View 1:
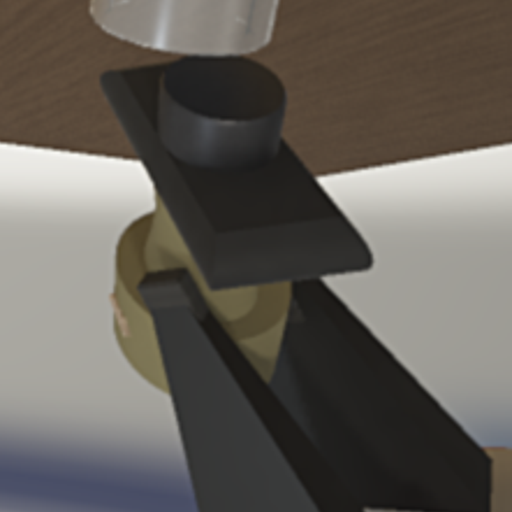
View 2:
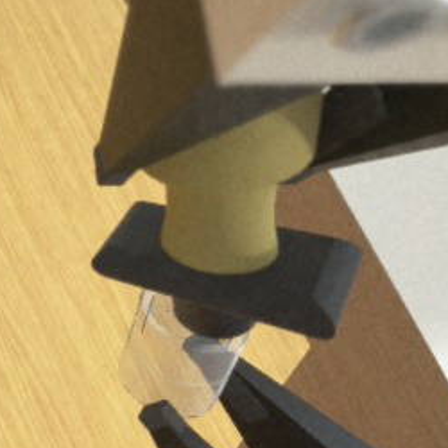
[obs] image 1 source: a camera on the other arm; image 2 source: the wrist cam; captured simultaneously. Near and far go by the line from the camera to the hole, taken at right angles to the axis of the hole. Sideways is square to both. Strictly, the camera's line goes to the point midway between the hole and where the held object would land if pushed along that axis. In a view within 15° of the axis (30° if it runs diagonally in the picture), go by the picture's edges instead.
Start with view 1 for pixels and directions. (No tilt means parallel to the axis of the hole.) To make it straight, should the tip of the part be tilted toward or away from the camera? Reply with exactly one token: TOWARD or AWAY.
AWAY
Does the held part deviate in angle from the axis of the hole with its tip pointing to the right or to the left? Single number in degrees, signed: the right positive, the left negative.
-3
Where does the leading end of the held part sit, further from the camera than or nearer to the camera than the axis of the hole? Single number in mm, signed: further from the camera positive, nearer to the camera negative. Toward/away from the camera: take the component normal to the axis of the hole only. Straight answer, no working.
-0.9
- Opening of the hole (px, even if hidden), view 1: (176, 23)
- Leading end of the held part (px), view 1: (222, 84)
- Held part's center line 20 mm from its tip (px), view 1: (209, 184)
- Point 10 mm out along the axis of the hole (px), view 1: (165, 86)
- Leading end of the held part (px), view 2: (214, 310)
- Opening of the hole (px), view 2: (193, 312)
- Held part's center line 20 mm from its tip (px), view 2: (216, 237)
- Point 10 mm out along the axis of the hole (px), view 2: (206, 278)
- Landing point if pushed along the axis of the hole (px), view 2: (203, 336)
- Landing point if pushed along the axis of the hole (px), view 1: (231, 35)
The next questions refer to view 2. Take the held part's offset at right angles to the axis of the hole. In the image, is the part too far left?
No
